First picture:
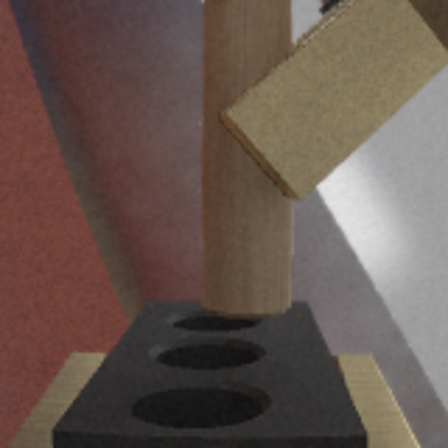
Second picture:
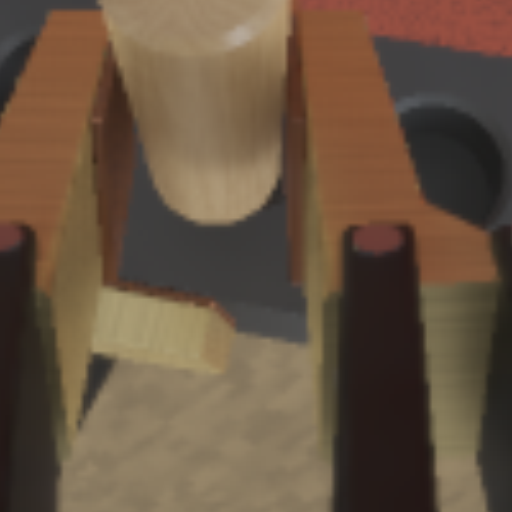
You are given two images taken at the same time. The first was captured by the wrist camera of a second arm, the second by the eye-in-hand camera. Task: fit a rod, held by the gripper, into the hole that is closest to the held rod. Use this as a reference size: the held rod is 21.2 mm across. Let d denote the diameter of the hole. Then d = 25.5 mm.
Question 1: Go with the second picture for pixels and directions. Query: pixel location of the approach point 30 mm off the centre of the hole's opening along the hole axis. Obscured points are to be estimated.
(240, 77)
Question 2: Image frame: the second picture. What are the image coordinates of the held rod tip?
(215, 165)
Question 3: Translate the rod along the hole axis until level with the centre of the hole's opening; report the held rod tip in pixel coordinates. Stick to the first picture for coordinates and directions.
(247, 354)
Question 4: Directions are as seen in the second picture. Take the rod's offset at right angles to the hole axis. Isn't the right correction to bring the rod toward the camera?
No
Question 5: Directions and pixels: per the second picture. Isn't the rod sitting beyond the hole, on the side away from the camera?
No
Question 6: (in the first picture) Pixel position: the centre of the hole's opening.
(207, 351)
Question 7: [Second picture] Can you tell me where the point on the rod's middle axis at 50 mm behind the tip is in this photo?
(203, 60)
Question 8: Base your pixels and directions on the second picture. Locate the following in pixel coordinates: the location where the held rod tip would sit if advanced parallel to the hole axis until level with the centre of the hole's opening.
(217, 182)
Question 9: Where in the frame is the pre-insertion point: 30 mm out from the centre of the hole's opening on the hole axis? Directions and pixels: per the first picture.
(206, 230)
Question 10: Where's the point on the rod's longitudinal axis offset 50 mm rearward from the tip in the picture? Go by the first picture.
(247, 99)
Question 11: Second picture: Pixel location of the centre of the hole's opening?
(242, 133)
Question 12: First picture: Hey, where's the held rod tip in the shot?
(247, 309)
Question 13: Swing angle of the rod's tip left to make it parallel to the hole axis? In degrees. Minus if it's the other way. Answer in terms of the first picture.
0.0
